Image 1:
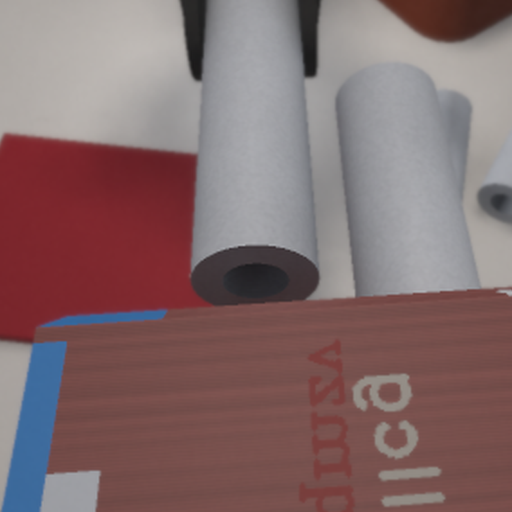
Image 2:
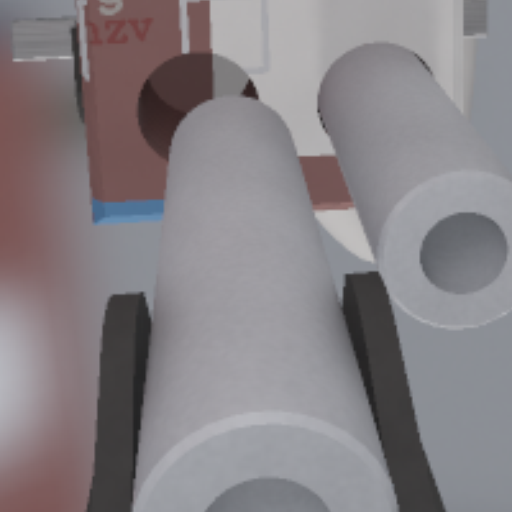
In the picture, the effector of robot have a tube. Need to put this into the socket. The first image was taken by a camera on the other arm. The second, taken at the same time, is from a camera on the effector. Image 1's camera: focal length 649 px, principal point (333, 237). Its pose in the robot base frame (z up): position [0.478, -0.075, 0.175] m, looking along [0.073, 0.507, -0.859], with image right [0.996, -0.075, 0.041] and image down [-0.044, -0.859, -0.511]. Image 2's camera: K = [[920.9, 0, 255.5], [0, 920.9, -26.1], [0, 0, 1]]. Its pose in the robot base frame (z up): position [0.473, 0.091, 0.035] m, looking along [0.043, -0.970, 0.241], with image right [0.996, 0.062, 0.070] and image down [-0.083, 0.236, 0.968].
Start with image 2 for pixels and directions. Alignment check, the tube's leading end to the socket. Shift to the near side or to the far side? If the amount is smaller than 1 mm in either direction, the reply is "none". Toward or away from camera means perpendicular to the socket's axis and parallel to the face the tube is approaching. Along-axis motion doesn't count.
near side
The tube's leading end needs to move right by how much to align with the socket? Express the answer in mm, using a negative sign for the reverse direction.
-4.8
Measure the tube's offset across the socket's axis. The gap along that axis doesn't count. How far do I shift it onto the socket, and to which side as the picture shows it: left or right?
4.8 mm to the left
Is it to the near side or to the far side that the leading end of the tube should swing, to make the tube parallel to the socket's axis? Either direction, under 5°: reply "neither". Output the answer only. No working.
neither
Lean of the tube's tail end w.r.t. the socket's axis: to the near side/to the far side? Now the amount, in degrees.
near side, 2°
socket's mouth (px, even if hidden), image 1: (224, 361)
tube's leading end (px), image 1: (255, 281)
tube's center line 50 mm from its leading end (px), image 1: (253, 54)
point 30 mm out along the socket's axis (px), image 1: (227, 189)
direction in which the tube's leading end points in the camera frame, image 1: [0.08, 0.81, -0.58]
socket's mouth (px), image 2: (198, 111)
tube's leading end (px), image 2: (232, 156)
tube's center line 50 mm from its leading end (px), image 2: (249, 346)
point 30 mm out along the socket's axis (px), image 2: (198, 194)
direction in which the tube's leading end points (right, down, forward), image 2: [-0.06, -0.16, 0.99]
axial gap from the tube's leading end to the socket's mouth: 10.5 mm
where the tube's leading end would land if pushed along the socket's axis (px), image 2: (230, 130)
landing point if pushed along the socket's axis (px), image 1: (256, 349)
